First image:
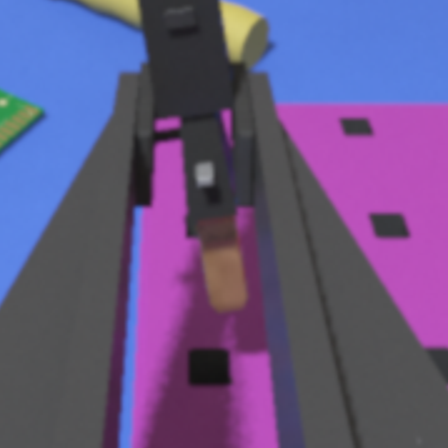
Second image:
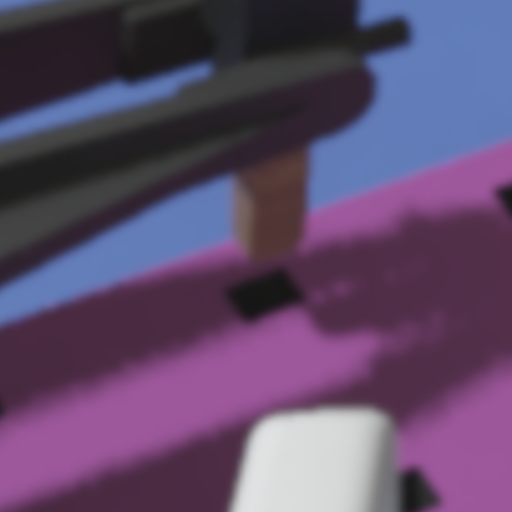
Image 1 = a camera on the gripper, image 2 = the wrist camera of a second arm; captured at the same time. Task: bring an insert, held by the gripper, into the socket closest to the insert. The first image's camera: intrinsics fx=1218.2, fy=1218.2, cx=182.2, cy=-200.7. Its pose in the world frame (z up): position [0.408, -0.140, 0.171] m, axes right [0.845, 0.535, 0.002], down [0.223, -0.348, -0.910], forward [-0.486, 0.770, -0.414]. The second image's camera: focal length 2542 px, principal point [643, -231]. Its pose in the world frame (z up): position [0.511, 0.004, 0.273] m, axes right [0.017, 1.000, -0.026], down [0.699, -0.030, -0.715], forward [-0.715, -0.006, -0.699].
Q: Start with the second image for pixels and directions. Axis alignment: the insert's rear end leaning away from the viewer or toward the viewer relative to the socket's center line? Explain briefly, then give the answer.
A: Tip at [267, 248]
30 mm back along its center line: [281, 11]
If it were straight, that would be at [293, 41]
The difference has a component of 31.4 px away from the viewer
At about 6.87 px/mm, that's 31.4 / 6.87 = 4.6 mm
Its rear end leans asin(4.6 / 30) = 9° that way, so its tip points toward the viewer
Answer: Away

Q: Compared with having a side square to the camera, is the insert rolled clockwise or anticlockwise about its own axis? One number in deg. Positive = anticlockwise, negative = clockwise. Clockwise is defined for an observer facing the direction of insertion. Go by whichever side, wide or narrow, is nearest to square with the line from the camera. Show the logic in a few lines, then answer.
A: Across its tip, its midline runs from [246, 255] to [288, 241]
Square to the camera, that would run from [243, 247] to [290, 248]
So it's rolled about 30° anticlockwise
Answer: 30

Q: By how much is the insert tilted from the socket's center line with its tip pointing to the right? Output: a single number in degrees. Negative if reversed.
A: 3

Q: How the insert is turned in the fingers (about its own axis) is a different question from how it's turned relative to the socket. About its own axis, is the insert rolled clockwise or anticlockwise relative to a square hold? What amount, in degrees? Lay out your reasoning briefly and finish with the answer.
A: Across its tip, its midline runs from [246, 255] to [288, 241]
Square in the fingers, that would run from [246, 255] to [287, 241]
So it's rolled about 0°
Answer: 0°

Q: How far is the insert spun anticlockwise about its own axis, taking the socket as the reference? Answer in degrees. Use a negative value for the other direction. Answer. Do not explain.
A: -1

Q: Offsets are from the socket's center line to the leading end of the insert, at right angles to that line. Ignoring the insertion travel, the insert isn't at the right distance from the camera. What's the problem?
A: It's too close to the camera.

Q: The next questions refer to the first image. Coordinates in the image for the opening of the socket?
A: [209, 367]

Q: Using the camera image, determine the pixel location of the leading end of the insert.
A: [229, 299]

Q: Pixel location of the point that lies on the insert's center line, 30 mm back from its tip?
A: [193, 78]

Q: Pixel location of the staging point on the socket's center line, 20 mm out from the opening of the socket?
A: [210, 227]

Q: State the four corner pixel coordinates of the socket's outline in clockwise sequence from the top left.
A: [187, 348], [230, 348], [232, 386], [187, 387]

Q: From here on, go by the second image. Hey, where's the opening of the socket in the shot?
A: [264, 295]

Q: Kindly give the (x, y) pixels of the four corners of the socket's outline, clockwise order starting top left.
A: [220, 289], [284, 265], [308, 301], [244, 326]

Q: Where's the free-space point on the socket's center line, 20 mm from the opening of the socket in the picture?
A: [280, 167]

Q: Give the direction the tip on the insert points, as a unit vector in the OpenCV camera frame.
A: [-0.12, 0.88, 0.46]

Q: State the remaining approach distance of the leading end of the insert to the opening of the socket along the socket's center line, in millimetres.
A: 11.1 mm

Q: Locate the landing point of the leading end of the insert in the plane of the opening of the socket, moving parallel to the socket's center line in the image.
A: [258, 317]

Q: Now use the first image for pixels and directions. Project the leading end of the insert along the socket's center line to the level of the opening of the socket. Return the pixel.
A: [229, 377]
